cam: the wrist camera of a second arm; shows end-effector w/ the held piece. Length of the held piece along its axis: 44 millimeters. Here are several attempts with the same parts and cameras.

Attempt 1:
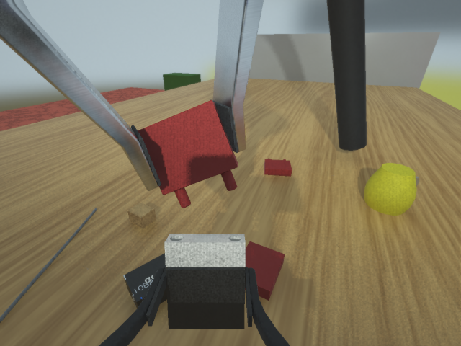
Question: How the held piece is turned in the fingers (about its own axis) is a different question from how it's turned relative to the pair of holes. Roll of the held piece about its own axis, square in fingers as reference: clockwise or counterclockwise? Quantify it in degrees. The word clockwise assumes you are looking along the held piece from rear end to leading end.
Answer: 26 degrees clockwise
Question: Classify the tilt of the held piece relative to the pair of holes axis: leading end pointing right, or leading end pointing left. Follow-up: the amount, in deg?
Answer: 21 degrees right
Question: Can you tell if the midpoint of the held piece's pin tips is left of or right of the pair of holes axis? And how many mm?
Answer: 1.9 mm right
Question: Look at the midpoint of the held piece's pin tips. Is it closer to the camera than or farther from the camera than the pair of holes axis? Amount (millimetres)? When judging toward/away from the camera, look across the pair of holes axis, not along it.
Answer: 19.9 mm farther
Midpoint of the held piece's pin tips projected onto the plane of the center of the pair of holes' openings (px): (209, 221)
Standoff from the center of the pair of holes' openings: 13.2 mm

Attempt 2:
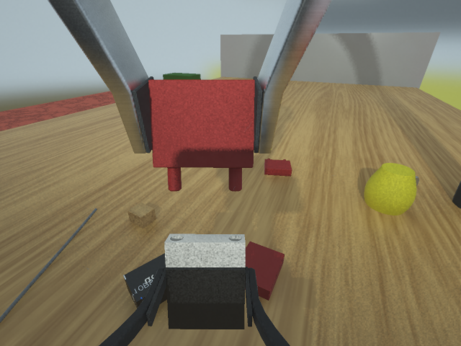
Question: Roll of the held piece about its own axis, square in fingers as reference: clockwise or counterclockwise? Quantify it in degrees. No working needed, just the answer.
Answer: 0 degrees
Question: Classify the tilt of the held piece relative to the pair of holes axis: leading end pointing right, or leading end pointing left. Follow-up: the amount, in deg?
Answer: 0 degrees
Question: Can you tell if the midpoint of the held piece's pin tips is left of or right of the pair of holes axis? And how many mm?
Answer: 0.0 mm
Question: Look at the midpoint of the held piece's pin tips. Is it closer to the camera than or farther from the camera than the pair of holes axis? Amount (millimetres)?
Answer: 0.0 mm
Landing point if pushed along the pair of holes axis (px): (205, 238)
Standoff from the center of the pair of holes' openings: 21.9 mm

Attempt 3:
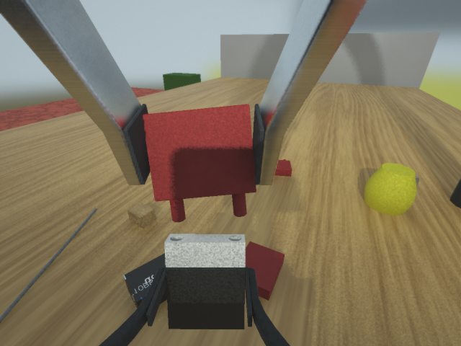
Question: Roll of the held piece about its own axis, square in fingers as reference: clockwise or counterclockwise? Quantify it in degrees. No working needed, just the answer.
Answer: 0 degrees
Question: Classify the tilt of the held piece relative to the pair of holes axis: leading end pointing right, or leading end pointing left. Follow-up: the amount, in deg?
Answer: 5 degrees right
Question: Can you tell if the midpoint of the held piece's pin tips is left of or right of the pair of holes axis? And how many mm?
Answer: 1.8 mm right
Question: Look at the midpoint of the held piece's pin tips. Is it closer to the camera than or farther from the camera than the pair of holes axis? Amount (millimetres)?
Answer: 3.8 mm closer
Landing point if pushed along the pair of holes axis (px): (210, 241)
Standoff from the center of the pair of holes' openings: 10.8 mm

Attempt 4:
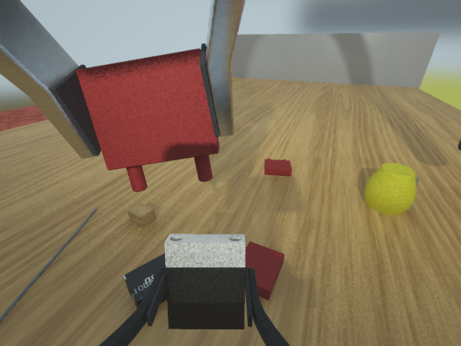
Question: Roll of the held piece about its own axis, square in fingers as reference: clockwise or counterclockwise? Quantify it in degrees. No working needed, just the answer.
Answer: 0 degrees
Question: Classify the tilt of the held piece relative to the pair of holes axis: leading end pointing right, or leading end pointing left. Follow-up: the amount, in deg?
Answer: 10 degrees right
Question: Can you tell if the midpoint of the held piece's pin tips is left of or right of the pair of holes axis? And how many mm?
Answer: 12.9 mm left
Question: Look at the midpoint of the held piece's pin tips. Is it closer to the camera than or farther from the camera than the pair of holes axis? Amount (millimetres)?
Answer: 7.0 mm closer
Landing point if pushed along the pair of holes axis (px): (175, 247)
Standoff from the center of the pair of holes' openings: 26.2 mm

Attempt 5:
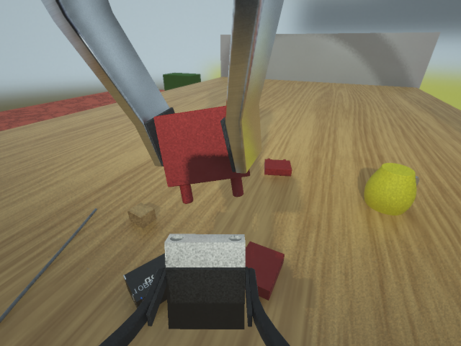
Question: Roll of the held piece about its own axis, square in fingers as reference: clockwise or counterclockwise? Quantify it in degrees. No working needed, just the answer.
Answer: 27 degrees counterclockwise
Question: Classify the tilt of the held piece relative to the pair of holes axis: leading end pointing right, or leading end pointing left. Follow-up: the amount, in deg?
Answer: 8 degrees right
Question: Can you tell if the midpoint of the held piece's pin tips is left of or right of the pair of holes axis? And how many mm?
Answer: 3.7 mm right
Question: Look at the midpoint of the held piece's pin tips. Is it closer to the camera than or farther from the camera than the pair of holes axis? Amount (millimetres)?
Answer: 17.5 mm farther
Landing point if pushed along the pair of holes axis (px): (213, 223)
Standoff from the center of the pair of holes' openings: 13.1 mm

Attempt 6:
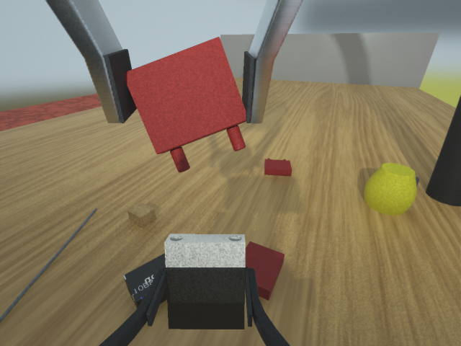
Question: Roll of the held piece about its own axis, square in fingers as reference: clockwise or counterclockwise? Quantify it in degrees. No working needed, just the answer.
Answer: 0 degrees
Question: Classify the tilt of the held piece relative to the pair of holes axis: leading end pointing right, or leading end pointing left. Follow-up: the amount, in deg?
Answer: 21 degrees right
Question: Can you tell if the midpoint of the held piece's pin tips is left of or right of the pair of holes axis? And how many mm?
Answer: 3.4 mm right
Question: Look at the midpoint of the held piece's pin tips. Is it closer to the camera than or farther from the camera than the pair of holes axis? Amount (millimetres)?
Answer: 3.3 mm farther
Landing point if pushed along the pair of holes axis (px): (213, 234)
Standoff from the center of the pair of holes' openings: 34.6 mm

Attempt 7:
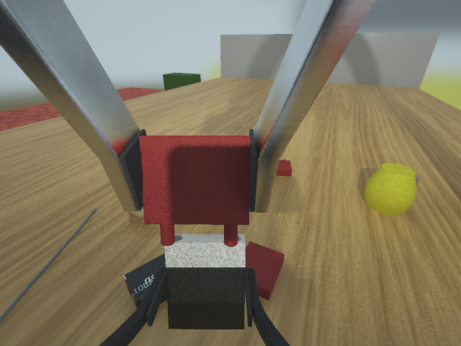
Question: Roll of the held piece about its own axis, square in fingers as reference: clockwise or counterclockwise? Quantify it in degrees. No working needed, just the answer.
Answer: 0 degrees
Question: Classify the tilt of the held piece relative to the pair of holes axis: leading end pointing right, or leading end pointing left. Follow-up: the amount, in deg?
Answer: 0 degrees
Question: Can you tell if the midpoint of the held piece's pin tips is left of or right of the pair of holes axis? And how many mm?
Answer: 2.9 mm left
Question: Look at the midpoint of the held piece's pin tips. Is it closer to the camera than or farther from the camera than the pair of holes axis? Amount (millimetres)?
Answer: 7.4 mm closer
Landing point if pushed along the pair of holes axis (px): (199, 246)
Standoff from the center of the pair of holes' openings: 1.0 mm

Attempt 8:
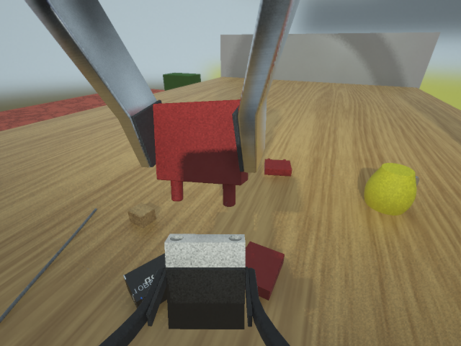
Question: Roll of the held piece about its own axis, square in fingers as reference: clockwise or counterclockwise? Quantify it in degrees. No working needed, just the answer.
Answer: 0 degrees
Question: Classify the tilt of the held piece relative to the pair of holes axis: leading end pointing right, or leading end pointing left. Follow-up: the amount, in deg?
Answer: 0 degrees
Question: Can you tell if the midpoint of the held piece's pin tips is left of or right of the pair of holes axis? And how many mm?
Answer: 1.3 mm left
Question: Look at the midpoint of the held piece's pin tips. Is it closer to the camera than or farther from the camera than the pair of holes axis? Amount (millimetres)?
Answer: 6.0 mm farther
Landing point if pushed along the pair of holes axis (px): (202, 232)
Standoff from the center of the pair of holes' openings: 14.6 mm
